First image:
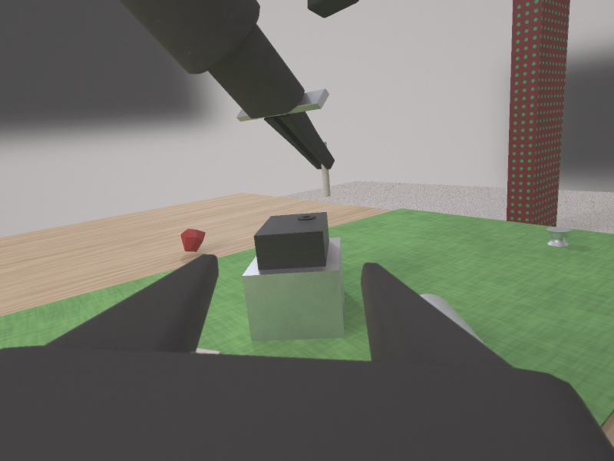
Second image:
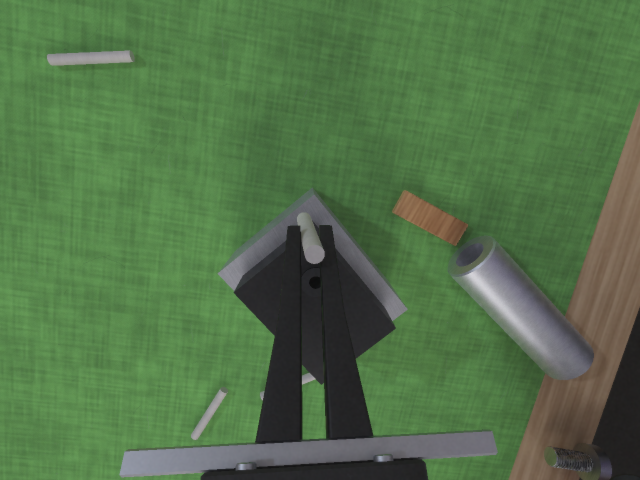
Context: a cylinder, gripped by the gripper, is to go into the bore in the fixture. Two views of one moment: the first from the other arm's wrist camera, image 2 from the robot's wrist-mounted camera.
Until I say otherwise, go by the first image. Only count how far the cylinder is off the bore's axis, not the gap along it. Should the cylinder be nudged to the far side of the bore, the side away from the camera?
No

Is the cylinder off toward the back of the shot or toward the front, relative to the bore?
Toward the back

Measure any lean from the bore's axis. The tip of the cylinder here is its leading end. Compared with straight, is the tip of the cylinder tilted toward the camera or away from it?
The tip is tilted 6° away from the camera.
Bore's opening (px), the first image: (306, 216)
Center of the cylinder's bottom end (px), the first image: (327, 195)
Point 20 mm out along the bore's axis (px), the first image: (304, 194)
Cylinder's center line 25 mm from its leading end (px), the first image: (325, 169)
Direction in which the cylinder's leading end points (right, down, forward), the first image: [0.09, 0.94, 0.34]
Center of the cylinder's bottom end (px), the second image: (303, 219)
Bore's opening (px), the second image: (315, 282)
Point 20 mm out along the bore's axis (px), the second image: (316, 296)
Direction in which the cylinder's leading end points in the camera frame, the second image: [-0.14, -0.30, 0.94]
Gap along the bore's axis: 12.2 mm
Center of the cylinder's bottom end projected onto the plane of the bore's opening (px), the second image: (304, 215)
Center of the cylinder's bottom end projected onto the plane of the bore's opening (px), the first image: (328, 208)
